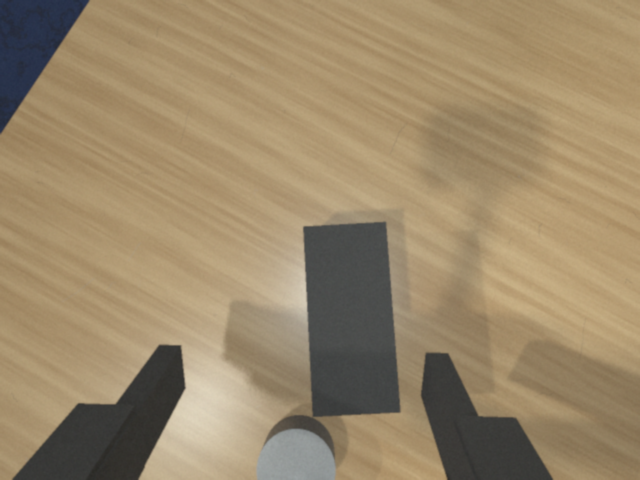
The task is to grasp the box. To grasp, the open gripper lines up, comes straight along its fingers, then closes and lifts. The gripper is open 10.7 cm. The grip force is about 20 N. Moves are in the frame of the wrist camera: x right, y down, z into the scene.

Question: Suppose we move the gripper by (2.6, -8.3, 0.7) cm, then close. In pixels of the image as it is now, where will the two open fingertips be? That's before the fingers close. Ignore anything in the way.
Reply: (244, 183) and (474, 188)

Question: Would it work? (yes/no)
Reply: no

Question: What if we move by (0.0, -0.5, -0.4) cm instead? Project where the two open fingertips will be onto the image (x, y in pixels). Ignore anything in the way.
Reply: (181, 357) and (424, 364)

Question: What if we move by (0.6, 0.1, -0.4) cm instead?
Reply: (194, 370) and (439, 378)

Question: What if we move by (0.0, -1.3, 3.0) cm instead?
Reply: (203, 322) and (407, 328)
